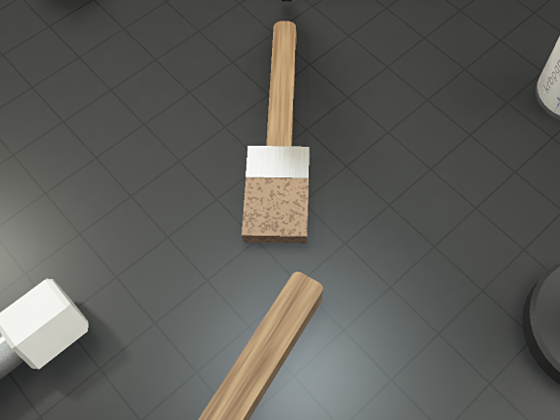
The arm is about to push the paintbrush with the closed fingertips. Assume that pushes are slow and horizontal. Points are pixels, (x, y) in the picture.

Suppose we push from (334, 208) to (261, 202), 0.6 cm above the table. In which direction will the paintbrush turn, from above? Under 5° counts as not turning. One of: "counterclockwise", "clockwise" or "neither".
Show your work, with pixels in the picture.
In the picture, it goes mostly left.
The center of mass is at (279, 145).
The push's line passes below the center of mass.
Pushing left, below the center of mass, turns it clockwise.
Answer: clockwise
